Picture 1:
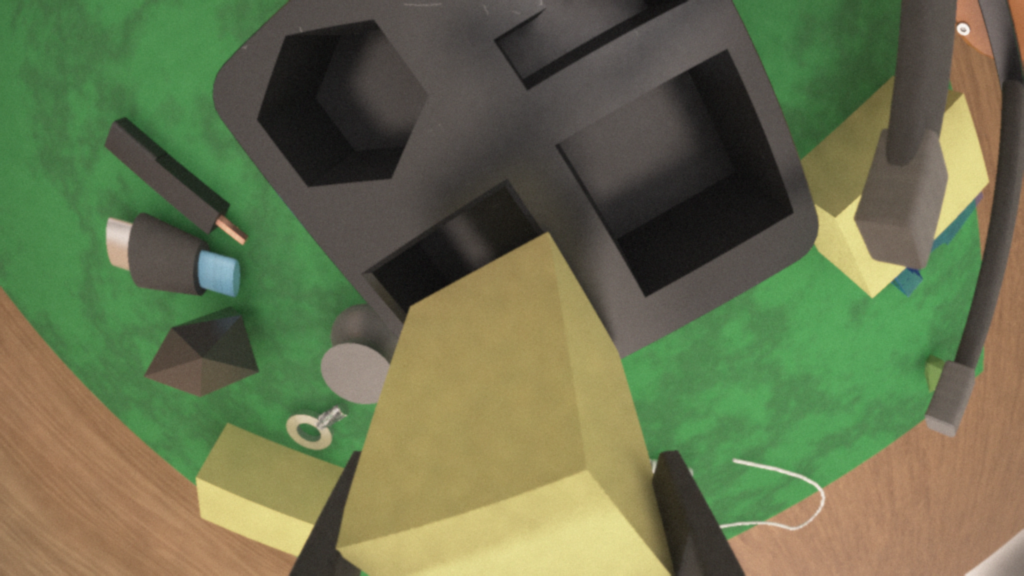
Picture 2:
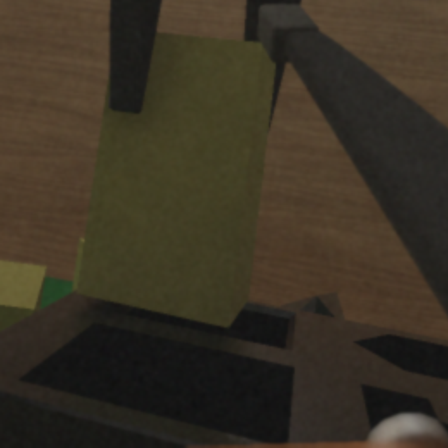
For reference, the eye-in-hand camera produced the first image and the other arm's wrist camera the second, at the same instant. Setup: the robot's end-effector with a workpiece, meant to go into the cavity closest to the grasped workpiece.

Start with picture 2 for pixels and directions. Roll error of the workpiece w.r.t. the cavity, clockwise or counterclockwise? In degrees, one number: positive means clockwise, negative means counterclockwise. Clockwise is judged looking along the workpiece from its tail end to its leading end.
2
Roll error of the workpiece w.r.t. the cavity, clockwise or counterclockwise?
clockwise
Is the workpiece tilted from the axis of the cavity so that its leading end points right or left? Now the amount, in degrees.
0 degrees
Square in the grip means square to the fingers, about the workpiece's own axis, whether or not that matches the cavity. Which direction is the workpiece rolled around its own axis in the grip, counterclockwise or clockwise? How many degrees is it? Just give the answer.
31 degrees counterclockwise
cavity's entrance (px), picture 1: (481,297)
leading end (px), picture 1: (517,330)
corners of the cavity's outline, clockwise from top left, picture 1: (369,275), (505,188), (591,317), (463,384)
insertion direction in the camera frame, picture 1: [0.00, -0.47, 0.88]
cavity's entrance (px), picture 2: (211,312)
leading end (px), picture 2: (168,296)
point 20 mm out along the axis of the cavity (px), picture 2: (219,247)
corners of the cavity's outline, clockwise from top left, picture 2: (121,311), (154,285), (290,312), (285,347)
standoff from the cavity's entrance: 3 mm
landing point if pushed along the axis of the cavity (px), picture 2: (166,305)
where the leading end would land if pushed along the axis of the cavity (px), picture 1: (517,325)
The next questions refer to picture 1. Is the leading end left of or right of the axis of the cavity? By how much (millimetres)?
11 mm right
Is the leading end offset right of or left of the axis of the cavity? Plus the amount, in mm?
11 mm right
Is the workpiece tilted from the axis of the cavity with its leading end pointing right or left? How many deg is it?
0 degrees
